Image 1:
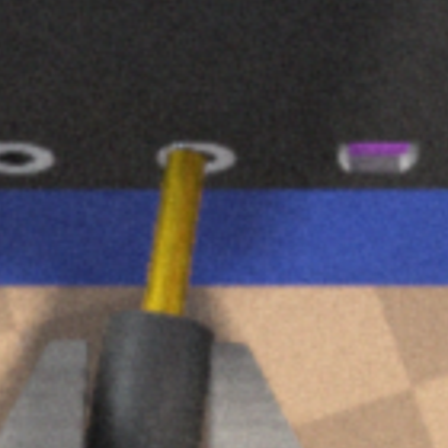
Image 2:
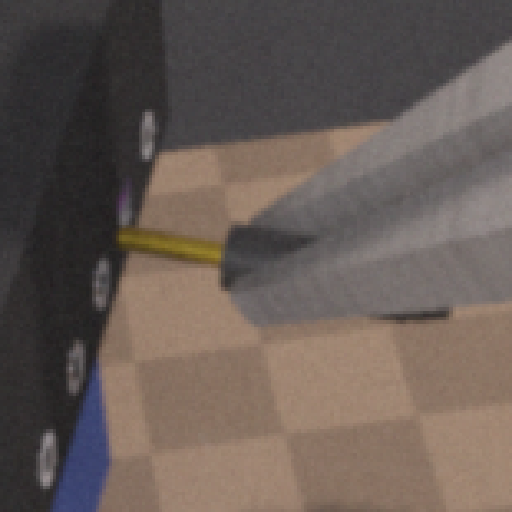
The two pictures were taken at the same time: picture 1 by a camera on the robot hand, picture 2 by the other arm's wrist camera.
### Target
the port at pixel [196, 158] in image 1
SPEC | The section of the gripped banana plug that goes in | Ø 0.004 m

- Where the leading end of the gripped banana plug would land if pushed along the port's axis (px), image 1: [187, 117]
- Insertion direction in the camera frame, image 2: [-0.97, -0.08, 0.21]
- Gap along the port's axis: 4 mm
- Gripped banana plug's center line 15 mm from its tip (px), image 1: [165, 297]
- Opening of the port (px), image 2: [101, 284]
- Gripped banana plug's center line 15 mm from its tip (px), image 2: [211, 253]
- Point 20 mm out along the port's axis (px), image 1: [196, 342]
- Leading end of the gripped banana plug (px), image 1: [187, 152]

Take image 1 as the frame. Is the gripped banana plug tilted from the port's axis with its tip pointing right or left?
Right
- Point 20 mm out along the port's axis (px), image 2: [226, 293]

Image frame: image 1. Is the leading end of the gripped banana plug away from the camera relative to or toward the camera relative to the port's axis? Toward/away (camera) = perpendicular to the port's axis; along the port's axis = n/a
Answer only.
Toward
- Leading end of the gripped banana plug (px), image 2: [118, 236]
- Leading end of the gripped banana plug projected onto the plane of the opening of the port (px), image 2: [94, 235]
